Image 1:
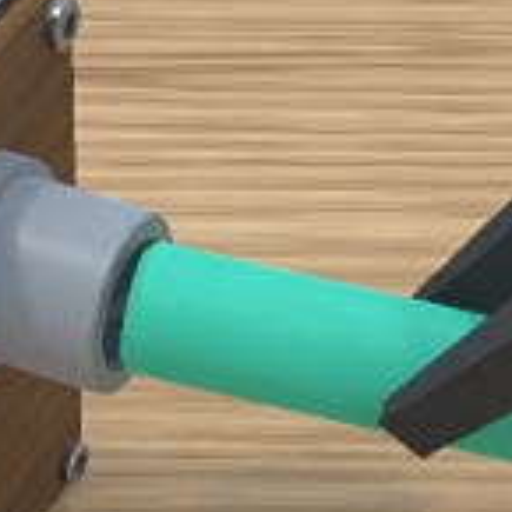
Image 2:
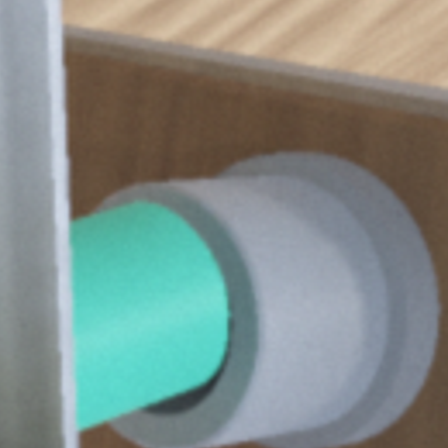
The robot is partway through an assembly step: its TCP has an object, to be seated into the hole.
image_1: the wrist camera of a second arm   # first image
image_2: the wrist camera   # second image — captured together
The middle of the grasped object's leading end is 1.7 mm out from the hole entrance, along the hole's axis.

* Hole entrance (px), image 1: (133, 305)
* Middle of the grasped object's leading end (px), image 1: (134, 305)
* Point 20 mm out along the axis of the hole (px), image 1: (281, 350)
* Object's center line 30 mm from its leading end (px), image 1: (374, 360)
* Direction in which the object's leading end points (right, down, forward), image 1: [-0.97, -0.23, 0.11]
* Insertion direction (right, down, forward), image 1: [-0.90, -0.30, 0.32]
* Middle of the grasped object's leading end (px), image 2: (171, 291)
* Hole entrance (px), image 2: (155, 317)
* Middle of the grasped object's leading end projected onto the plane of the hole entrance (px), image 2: (184, 289)
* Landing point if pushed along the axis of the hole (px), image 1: (122, 301)
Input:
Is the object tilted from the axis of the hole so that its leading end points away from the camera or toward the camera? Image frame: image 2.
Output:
Toward
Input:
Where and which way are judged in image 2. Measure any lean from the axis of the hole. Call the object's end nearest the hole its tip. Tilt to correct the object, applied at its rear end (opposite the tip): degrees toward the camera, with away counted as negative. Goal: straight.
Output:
9°
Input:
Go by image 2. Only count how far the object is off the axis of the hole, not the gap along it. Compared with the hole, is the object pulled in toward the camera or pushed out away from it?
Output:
Pulled in
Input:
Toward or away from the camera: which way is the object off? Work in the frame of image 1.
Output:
Toward the camera
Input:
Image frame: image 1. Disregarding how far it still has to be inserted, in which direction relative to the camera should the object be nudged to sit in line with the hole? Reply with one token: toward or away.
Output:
away
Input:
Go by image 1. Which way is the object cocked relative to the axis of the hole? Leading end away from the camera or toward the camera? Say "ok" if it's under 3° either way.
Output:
Toward
